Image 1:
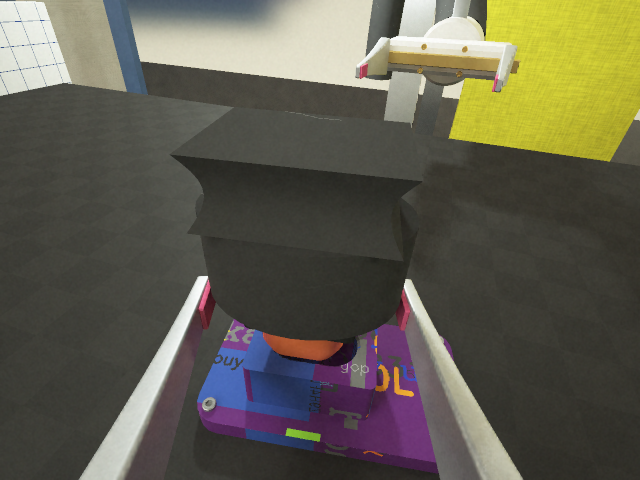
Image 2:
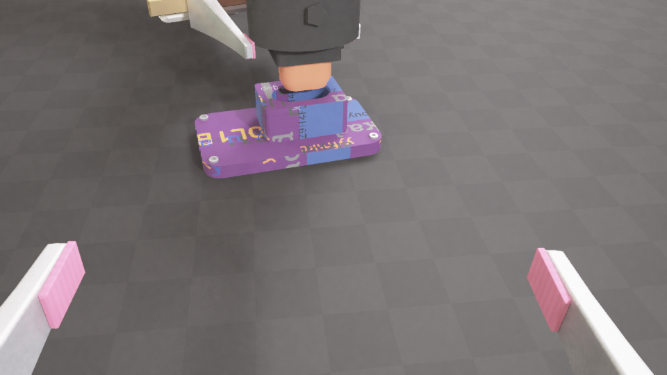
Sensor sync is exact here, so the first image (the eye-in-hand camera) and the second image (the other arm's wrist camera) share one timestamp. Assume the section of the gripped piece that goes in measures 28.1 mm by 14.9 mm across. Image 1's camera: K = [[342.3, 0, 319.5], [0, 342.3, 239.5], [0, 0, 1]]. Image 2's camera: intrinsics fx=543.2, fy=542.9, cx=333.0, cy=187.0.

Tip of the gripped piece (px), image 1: (303, 342)
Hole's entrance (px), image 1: (314, 339)
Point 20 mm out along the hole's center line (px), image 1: (317, 300)
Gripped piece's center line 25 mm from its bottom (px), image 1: (304, 291)
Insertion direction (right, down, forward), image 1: [-0.05, 0.81, 0.58]
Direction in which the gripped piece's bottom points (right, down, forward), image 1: [-0.05, 0.81, 0.58]
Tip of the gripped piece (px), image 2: (305, 84)
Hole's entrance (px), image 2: (300, 91)
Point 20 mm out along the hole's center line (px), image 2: (299, 56)
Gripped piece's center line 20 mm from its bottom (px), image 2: (304, 49)
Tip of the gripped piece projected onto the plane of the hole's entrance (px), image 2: (305, 88)
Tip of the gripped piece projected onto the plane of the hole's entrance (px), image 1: (302, 346)

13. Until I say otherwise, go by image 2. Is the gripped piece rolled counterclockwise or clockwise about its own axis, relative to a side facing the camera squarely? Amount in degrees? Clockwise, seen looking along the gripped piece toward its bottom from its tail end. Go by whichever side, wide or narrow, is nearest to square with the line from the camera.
Counterclockwise, 14 deg

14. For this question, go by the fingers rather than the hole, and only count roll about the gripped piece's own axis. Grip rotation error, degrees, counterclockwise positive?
-10°

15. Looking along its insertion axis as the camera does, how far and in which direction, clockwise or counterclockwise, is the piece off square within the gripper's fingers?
It's 10° clockwise off square in the fingers.

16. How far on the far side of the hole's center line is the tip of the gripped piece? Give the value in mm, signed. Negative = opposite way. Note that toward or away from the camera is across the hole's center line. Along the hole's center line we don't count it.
+4

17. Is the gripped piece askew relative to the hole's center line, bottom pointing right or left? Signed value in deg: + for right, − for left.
0

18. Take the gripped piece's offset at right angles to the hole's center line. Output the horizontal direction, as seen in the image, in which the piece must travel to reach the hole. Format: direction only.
left

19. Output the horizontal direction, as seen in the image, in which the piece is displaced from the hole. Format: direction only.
right

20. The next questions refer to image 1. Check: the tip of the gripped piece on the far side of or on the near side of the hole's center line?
Near side

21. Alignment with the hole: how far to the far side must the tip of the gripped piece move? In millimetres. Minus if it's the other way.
+3
